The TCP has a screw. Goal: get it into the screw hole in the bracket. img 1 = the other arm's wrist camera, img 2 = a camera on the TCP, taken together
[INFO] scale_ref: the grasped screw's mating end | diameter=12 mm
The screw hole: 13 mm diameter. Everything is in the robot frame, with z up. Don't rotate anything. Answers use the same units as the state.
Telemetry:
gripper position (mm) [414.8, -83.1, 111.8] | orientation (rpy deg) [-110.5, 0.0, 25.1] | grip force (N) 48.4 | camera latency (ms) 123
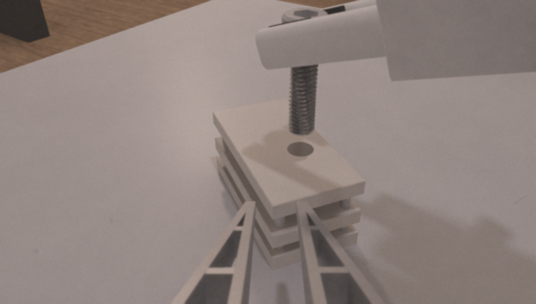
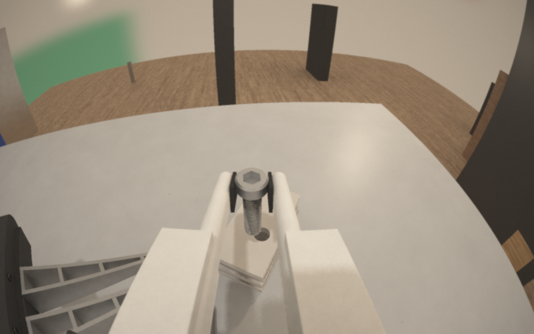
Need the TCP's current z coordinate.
111.8
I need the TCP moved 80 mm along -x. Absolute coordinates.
[334.8, -83.1, 111.8]
